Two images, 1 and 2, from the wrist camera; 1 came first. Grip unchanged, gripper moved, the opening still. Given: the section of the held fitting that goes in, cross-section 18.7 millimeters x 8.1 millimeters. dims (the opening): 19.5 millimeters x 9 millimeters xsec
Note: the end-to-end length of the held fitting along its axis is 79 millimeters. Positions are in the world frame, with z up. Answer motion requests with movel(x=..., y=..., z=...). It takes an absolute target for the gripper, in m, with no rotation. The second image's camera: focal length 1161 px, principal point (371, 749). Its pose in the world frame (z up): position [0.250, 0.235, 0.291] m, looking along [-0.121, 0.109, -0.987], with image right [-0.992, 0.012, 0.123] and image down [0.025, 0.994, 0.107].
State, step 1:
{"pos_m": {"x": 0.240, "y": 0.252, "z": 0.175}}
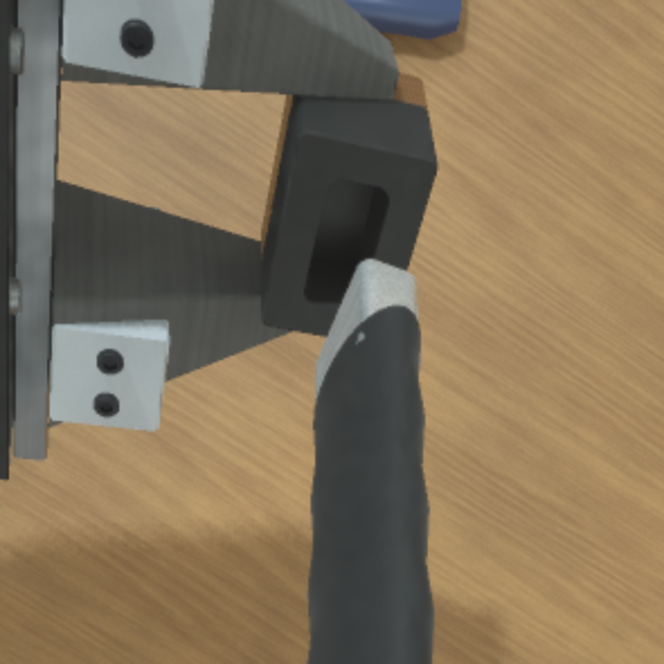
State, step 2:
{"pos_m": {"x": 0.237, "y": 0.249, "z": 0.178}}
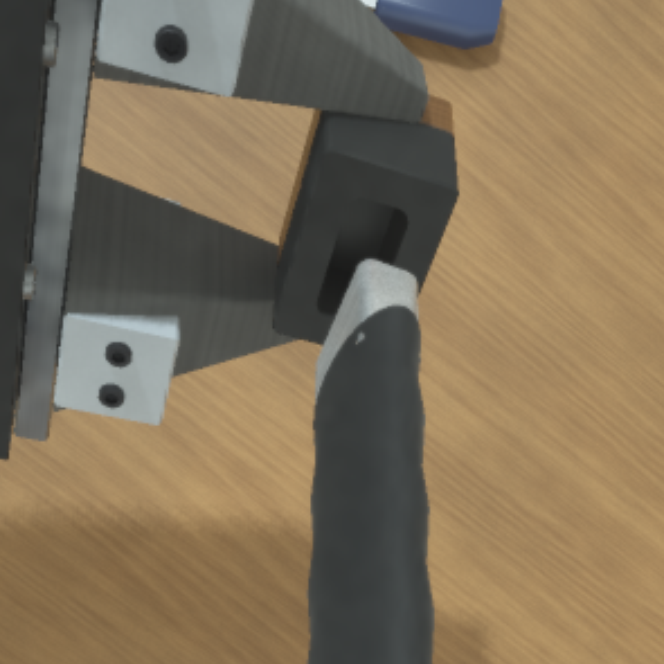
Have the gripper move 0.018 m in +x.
movel(x=0.255, y=0.249, z=0.178)
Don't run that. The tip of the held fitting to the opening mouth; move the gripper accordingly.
movel(x=0.236, y=0.237, z=0.163)
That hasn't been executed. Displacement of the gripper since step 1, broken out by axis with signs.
{"x": -0.003, "y": -0.003, "z": 0.003}
